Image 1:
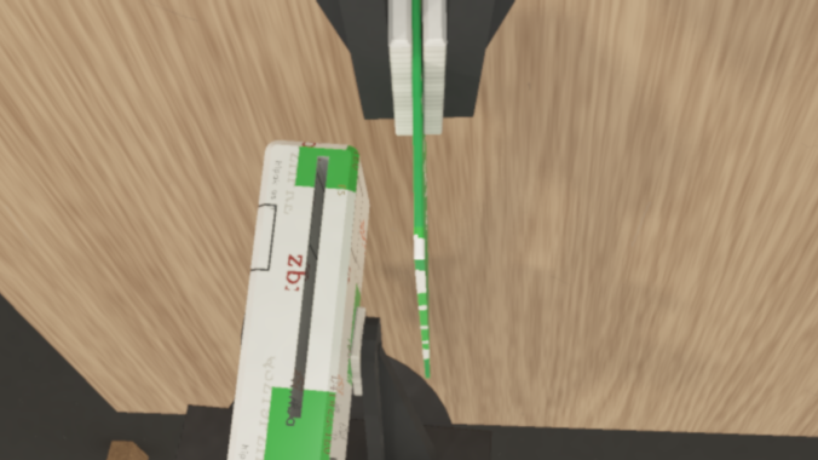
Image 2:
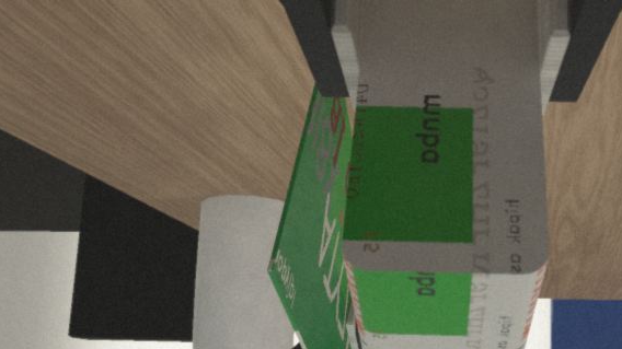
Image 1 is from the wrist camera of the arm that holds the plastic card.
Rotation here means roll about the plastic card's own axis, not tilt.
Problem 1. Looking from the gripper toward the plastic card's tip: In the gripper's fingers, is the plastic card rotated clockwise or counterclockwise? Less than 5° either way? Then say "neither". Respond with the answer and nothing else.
neither
